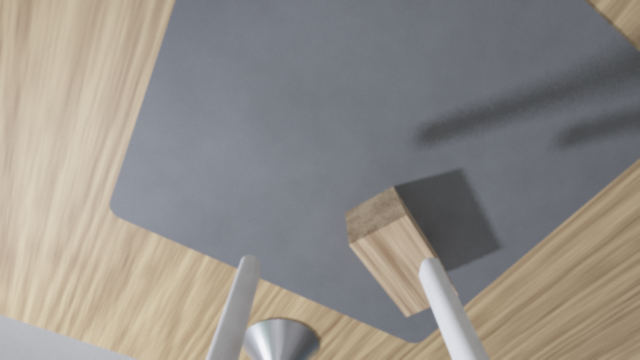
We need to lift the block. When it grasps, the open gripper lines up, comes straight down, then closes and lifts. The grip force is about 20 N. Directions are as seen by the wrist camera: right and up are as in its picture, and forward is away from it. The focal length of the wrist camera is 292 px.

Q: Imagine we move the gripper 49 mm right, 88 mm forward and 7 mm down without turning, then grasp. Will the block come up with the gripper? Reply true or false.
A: true

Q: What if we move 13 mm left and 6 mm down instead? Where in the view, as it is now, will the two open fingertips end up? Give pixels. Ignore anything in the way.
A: [232, 276] and [390, 278]

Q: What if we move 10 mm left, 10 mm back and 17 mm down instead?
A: [233, 310] and [404, 312]
